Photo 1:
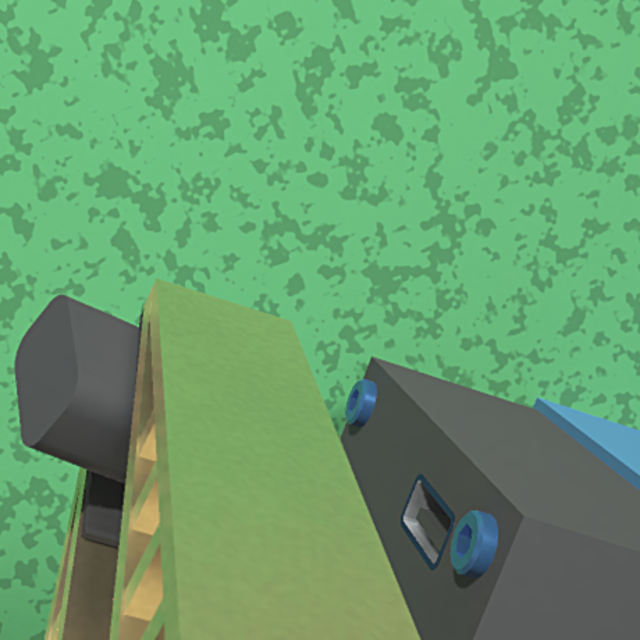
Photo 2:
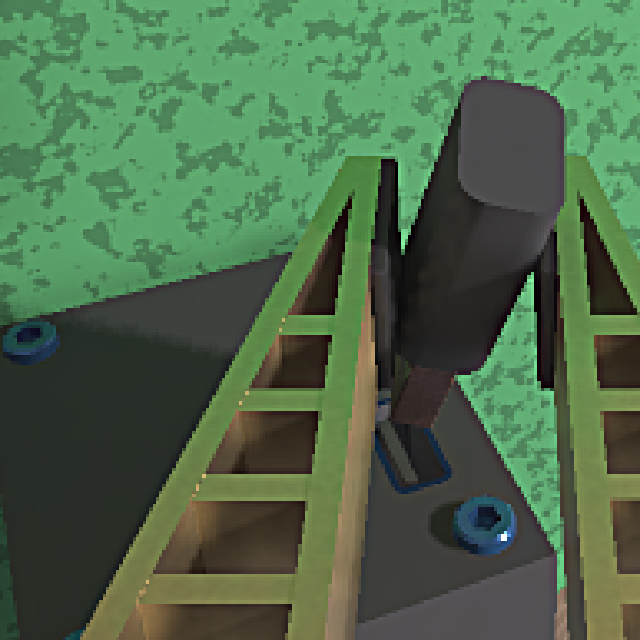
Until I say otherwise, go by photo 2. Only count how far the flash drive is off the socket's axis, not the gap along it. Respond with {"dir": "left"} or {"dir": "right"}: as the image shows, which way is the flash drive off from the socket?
{"dir": "right"}
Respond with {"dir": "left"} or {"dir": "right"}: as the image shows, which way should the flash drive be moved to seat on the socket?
{"dir": "left"}
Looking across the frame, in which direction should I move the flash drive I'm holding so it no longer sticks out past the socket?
To the left.
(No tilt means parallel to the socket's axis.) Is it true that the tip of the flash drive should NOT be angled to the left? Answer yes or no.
yes
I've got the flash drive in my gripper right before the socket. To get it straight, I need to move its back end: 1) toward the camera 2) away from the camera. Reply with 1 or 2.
2
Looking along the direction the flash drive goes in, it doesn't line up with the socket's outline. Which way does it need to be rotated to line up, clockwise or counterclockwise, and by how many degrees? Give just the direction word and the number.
counterclockwise 23
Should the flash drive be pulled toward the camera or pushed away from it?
pushed
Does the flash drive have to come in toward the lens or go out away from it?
out
